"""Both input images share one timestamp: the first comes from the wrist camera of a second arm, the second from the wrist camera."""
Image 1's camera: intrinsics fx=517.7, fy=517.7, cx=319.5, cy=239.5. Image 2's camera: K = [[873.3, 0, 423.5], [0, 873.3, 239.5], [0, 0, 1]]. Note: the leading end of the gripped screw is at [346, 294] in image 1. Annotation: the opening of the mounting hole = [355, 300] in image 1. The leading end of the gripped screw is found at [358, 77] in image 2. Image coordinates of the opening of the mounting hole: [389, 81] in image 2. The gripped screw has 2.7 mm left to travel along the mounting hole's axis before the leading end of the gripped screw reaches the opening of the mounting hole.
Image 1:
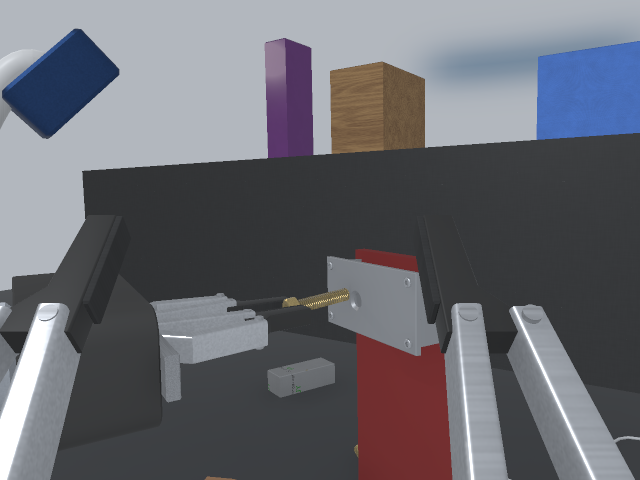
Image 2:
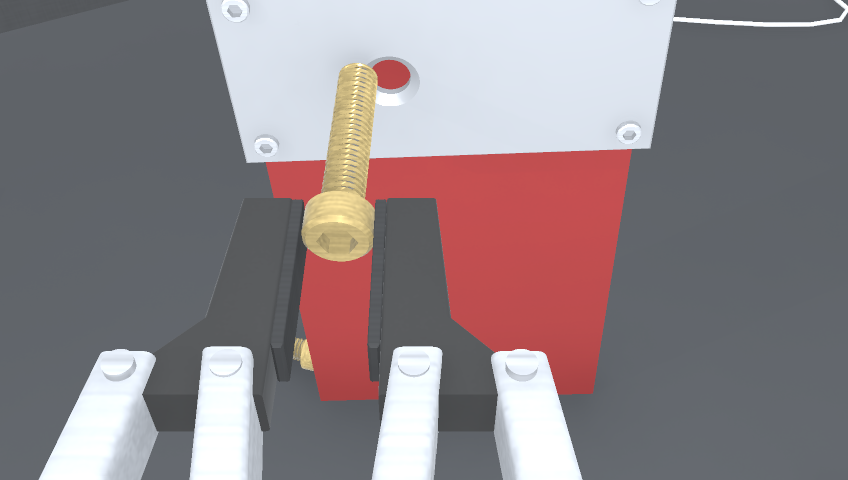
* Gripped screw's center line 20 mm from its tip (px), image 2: [349, 150]
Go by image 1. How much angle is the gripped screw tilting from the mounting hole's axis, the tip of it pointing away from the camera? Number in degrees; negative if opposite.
-4.0
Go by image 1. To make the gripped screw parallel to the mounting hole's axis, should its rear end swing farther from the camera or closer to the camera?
Closer
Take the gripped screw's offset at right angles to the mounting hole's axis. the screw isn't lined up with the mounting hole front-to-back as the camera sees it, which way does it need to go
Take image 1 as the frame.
forward, toward the camera
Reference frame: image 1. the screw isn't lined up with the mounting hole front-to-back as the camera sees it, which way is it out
back, away from the camera
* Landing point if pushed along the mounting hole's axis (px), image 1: [350, 293]
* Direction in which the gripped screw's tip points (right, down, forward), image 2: [0.04, -0.79, 0.62]
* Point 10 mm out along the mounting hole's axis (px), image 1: [342, 302]
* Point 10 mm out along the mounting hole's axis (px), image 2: [388, 112]
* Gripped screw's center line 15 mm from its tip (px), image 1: [325, 299]
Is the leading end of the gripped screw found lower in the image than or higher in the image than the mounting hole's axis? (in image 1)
Higher
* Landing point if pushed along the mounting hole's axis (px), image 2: [359, 69]
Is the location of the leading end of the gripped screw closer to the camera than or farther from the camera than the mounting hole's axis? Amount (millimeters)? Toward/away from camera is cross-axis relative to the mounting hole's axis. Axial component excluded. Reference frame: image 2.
2 mm closer
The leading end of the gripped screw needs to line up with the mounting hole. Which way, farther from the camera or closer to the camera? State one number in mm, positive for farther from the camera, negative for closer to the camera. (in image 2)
2
